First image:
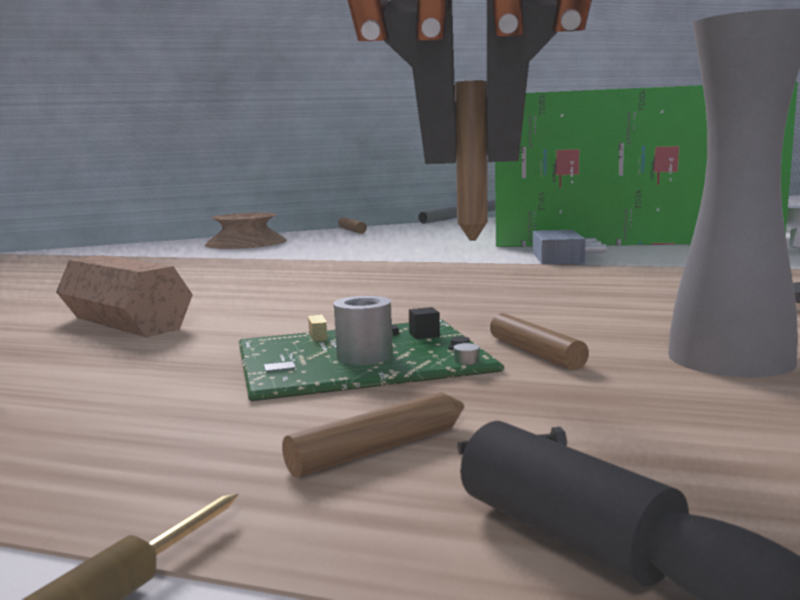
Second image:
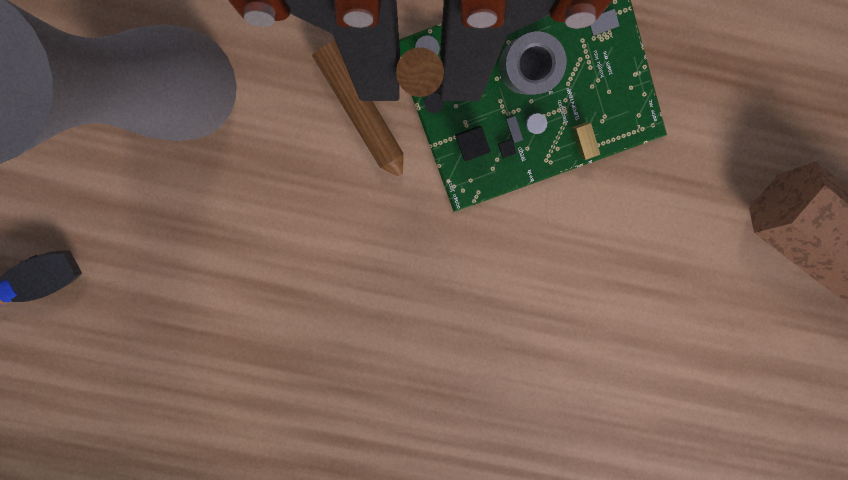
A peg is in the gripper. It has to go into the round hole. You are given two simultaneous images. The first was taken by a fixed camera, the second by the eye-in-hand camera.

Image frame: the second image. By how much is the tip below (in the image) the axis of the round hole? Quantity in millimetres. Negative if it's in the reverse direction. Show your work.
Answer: Tip at (420, 78), round hole at (536, 63)
Gap along the axis ≈ 17.0 mm
Pushed straight in, it lands at (420, 79)
Its miss has a component of 16.4 px toward the bottom of the picture
Scale that way ≈ 3.65 px/mm
Offset = 16.4 / 3.65 = 4.5 mm
Answer: 4.5
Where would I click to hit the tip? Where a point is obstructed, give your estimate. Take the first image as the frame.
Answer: (472, 240)
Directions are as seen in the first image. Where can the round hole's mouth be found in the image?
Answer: (362, 301)
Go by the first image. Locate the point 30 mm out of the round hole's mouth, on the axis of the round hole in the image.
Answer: (357, 200)
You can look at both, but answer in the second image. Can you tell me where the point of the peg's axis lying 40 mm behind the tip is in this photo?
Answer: (420, 73)
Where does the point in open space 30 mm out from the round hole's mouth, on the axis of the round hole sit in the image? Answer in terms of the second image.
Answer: (560, 57)
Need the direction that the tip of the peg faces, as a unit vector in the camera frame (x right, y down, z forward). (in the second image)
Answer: [-0.01, -0.23, 0.97]
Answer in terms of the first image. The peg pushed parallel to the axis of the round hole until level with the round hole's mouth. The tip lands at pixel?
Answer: (473, 297)
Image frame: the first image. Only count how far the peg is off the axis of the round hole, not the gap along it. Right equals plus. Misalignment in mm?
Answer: 33.2 mm
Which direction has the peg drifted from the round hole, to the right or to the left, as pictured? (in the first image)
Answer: It has drifted to the right.
